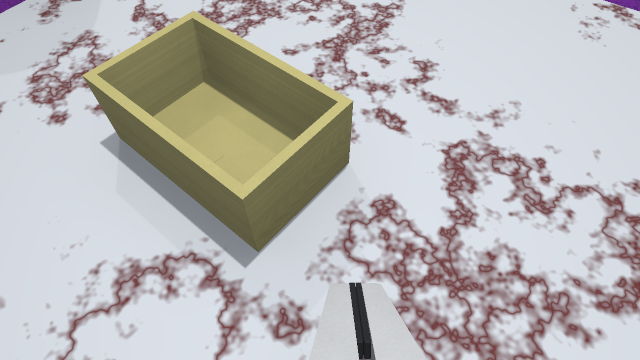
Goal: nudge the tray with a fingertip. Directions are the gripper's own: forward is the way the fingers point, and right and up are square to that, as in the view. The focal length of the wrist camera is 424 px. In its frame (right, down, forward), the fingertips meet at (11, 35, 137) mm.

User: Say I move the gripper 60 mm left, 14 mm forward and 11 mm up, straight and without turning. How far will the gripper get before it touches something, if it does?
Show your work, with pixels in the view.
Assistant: Path of the gripper's tip: (354, 289) to (181, 242)
Height above the table: 16 mm to 16 mm
Nothing is in the way.
Answer: All the way

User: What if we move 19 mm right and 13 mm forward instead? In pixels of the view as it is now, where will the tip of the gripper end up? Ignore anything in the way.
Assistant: (405, 269)

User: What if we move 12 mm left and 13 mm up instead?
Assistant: (316, 253)

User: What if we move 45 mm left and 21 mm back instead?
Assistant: (198, 333)

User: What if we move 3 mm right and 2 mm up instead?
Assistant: (363, 282)

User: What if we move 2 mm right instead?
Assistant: (361, 289)

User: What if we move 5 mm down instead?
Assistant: (353, 302)
